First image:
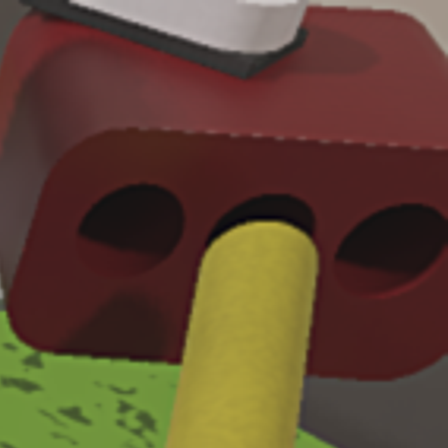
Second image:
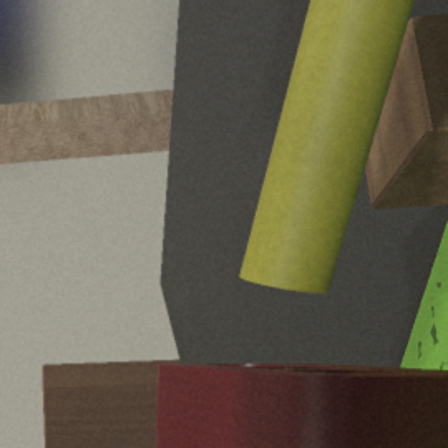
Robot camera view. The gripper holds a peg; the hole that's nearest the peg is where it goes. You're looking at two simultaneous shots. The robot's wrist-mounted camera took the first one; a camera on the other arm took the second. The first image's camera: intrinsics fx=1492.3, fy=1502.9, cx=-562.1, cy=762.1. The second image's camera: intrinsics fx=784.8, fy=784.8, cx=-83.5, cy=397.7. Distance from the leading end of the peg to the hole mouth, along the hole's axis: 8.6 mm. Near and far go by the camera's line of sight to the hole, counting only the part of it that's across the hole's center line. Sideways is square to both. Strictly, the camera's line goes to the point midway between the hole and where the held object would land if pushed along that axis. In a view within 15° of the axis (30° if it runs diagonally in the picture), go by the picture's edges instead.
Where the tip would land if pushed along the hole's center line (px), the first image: (235, 216)
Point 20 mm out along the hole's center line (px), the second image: (294, 175)
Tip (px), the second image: (283, 283)
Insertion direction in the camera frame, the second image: [0.00, 1.00, 0.07]
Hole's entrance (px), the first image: (259, 242)
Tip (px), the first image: (258, 268)
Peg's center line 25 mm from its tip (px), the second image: (357, 14)
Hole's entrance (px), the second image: (287, 367)
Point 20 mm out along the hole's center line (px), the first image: (316, 371)
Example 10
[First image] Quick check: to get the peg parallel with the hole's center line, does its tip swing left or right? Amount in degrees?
Left, 16°
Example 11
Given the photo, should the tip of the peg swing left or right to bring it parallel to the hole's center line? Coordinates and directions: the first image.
Left
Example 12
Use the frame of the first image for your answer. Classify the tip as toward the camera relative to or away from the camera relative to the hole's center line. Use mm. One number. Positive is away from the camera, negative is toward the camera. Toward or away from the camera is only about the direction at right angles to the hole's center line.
-3
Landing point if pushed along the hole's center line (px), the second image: (280, 368)
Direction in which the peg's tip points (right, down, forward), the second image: [-0.13, 0.94, 0.31]
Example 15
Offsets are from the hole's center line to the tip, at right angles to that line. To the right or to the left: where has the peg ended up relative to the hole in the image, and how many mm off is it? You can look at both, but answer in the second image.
To the left, 1 mm
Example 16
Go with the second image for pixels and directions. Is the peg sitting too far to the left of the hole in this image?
Yes
